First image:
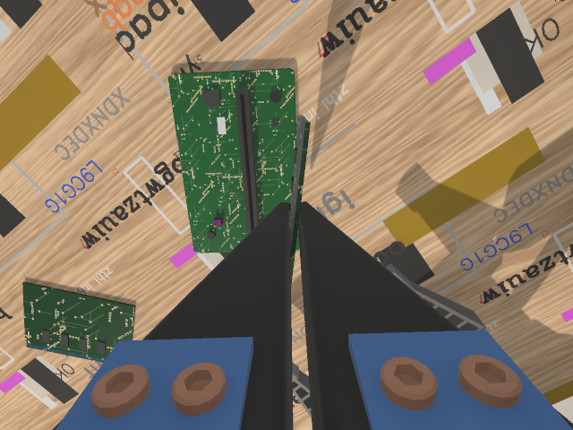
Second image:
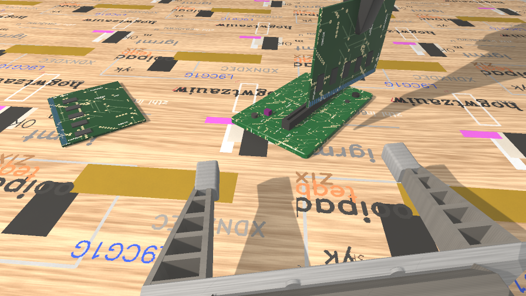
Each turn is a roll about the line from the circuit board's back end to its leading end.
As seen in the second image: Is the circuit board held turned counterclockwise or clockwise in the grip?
Clockwise
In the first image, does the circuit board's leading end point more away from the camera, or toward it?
Away
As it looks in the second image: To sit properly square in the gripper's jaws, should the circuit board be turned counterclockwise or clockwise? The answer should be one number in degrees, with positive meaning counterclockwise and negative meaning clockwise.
+8
